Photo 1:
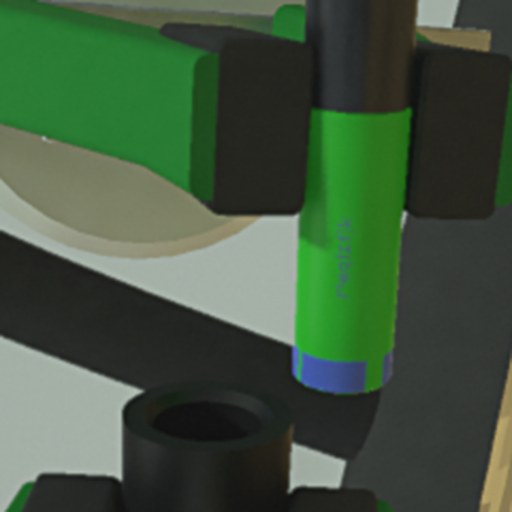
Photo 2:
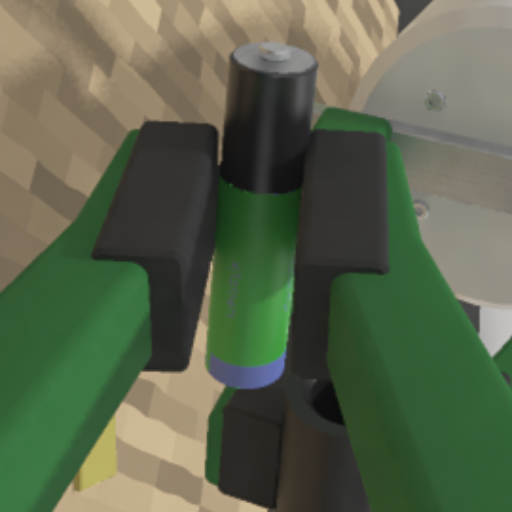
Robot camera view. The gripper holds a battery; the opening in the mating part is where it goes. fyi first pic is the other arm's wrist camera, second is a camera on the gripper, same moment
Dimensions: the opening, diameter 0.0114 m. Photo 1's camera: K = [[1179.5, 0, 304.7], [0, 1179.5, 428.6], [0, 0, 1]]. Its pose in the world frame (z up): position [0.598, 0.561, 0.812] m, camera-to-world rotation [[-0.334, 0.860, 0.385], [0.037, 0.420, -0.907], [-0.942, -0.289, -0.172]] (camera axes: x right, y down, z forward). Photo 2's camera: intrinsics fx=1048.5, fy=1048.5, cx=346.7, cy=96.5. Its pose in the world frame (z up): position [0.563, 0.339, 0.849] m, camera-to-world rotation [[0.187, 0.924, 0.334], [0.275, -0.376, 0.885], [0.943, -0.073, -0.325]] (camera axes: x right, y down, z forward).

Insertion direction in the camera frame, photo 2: [-0.09, 0.91, 0.41]
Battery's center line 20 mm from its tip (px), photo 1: [351, 191]
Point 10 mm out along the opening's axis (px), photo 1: [210, 323]

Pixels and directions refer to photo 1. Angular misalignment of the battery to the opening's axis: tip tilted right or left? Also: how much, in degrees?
1.2 degrees right

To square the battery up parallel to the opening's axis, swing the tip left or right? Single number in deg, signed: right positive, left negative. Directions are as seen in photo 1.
-1.2
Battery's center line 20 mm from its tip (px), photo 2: [256, 235]
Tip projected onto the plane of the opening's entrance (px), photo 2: [243, 384]
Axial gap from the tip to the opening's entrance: 3.2 mm
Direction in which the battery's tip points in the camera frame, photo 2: [-0.12, 0.91, 0.39]
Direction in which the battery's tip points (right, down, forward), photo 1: [-0.04, 0.89, 0.45]
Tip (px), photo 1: [341, 375]

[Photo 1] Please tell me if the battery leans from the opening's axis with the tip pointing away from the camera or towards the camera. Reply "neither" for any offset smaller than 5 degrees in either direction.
neither

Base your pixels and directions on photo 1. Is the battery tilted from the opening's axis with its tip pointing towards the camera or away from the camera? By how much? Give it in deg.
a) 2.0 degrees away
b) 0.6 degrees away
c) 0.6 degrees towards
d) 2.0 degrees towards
a
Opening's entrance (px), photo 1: [207, 413]

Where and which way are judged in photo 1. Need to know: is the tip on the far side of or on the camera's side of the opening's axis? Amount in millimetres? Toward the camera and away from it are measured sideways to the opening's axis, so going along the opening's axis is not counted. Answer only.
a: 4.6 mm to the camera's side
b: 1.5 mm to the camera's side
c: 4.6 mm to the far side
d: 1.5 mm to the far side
c

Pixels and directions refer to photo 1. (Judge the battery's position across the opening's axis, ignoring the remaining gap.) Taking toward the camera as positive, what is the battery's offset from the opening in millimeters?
-4.6 mm
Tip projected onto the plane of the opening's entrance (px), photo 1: [339, 402]
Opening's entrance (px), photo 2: [352, 391]
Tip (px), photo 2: [244, 365]
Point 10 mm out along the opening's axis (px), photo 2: [359, 331]

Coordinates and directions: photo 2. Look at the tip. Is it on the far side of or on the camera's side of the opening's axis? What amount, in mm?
0.3 mm to the camera's side

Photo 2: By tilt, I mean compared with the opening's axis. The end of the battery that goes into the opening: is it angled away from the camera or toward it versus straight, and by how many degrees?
Toward the camera, 1.5°
